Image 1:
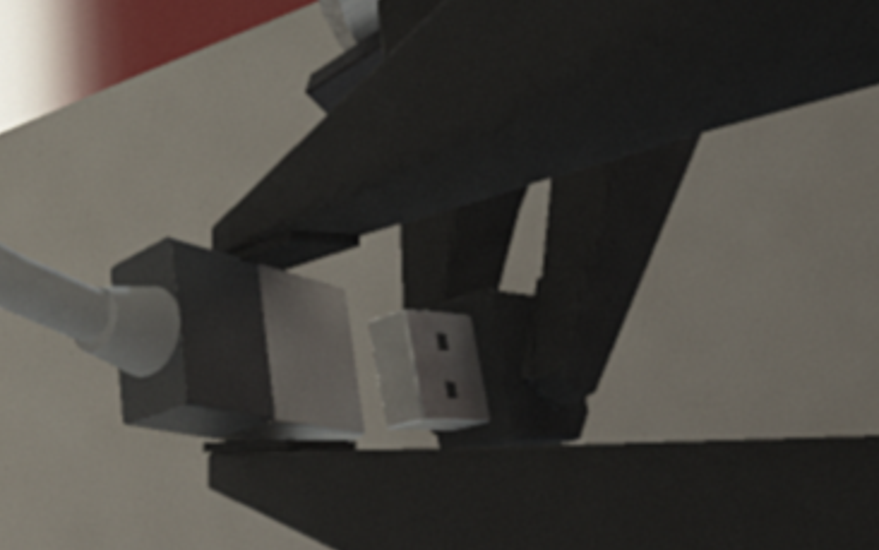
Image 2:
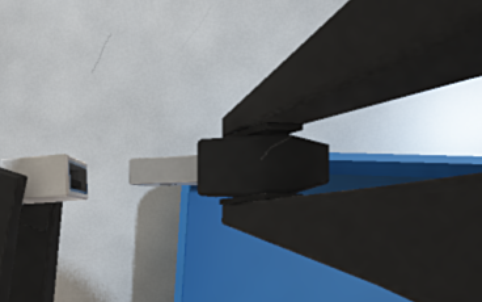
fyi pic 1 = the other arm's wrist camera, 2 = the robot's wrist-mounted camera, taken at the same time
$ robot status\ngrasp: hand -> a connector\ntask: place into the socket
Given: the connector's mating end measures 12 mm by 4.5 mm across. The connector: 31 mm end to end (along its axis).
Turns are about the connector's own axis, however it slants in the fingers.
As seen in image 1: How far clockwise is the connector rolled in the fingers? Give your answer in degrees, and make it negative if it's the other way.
3
